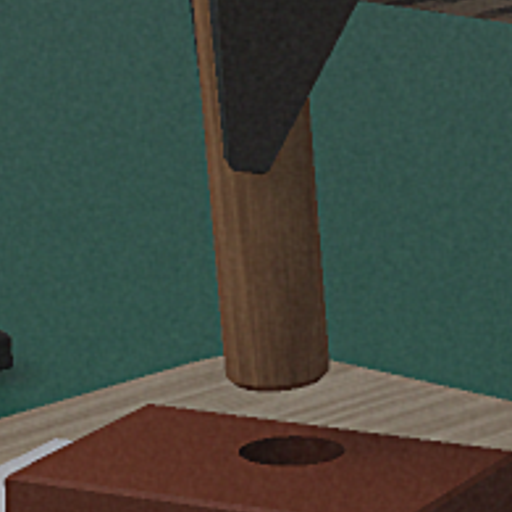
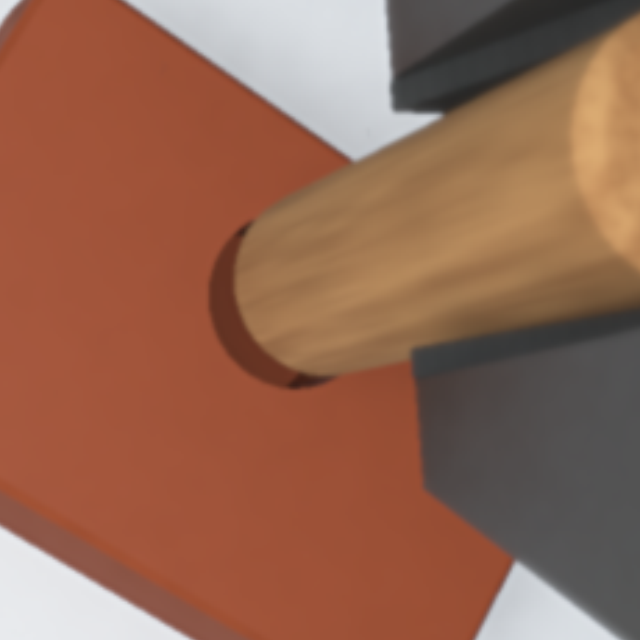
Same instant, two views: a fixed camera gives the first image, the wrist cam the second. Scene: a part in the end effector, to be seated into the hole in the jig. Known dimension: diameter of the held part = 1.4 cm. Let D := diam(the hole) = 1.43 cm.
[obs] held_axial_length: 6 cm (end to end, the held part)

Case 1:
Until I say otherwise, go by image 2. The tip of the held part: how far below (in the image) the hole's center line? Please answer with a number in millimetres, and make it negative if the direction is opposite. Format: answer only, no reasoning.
-0.5

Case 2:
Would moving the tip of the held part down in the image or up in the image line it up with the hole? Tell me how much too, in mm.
Down, 0.5 mm

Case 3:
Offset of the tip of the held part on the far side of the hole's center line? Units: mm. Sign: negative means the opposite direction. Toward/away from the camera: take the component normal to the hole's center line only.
-1.5

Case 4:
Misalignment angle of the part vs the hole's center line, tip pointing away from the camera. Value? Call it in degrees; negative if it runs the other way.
3

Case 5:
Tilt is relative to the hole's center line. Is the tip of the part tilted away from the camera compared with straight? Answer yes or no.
yes
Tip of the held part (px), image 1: [278, 378]
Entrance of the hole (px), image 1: [291, 450]
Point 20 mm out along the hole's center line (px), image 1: [288, 305]
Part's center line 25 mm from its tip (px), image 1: [263, 195]
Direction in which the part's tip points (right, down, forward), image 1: [0.06, 0.93, 0.35]
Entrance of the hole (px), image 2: [293, 300]
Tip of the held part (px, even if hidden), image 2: [320, 284]
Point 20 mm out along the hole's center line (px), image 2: [392, 267]
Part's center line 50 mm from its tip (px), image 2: [618, 178]
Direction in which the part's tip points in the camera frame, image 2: [-0.34, 0.06, 0.94]
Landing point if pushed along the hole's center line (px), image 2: [274, 299]
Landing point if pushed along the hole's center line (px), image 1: [280, 451]
